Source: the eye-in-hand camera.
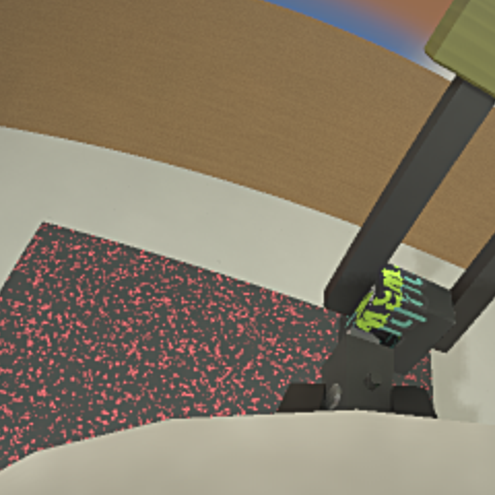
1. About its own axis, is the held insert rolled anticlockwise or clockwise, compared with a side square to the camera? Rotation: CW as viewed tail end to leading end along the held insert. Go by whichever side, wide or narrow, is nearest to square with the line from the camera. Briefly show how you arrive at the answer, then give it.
Across its leading end, its midline runs from (346, 333) to (366, 340)
Square to the camera, that would run from (345, 336) to (367, 336)
So it's rolled about 27° clockwise
So: clockwise
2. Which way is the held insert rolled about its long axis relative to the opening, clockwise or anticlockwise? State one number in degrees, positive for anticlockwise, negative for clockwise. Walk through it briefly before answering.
Across its leading end, its midline runs from (346, 333) to (366, 340)
Matched to the opening, that would run from (346, 333) to (366, 340)
So it's rolled about 0°
So: 0
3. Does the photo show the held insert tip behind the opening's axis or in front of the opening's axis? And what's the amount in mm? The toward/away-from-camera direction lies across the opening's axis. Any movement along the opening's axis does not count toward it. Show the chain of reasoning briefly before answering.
Leading end at (356, 336), opening at (379, 342)
Gap along the axis ≈ 1.3 mm
Pushed straight in, it lands at (356, 334)
Its miss has a component of 8.3 px toward the viewer
Scale that way ≈ 1.98 px/mm
Offset = 8.3 / 1.98 = 4.2 mm
So: 4.2 mm in front
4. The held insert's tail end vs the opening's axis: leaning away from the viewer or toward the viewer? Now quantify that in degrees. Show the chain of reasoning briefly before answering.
Leading end at (356, 336)
20 mm back along its center line: (356, 384)
If it were straight, that would be at (355, 383)
The difference has a component of 1.4 px away from the viewer
At about 1.94 px/mm, that's 1.4 / 1.94 = 0.7 mm
Its tail end leans asin(0.7 / 20) = 2° that way, so its leading end points toward the viewer
So: 2° away
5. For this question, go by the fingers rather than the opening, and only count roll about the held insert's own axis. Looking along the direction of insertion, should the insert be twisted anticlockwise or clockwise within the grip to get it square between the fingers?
anticlockwise
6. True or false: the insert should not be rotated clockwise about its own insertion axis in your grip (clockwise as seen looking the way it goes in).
True
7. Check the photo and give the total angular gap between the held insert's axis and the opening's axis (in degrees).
2
